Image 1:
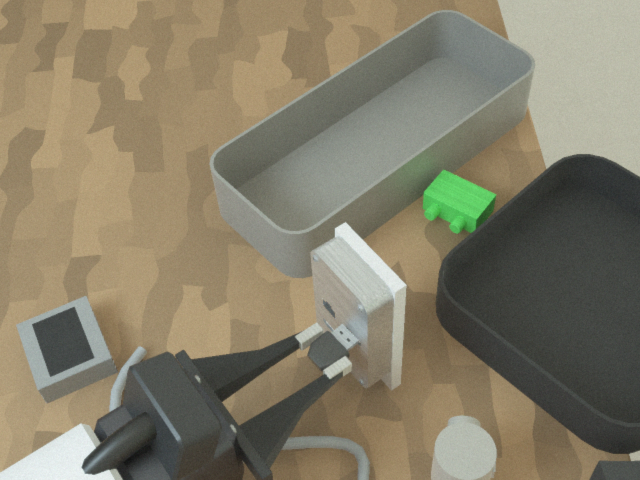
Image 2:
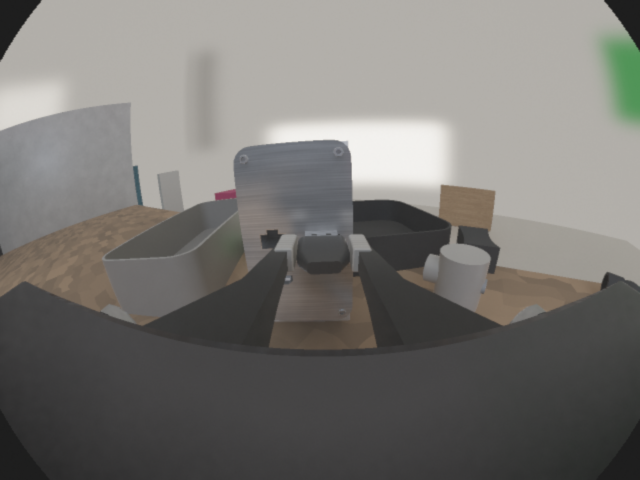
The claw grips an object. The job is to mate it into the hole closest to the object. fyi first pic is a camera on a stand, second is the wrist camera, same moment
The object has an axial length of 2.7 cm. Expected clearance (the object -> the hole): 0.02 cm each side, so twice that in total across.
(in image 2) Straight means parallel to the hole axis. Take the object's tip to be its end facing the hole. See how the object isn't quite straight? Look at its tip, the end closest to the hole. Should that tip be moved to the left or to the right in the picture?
Right
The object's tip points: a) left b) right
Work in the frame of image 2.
a
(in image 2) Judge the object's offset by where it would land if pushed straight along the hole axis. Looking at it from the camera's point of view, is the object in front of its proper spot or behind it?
front
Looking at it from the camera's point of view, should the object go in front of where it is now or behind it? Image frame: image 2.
behind
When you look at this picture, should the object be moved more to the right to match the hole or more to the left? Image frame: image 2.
right
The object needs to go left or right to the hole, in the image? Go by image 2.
Right
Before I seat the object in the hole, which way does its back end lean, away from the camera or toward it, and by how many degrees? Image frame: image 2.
Away from the camera, by 6 degrees.
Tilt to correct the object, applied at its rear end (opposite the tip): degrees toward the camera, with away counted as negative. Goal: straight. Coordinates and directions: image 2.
6°
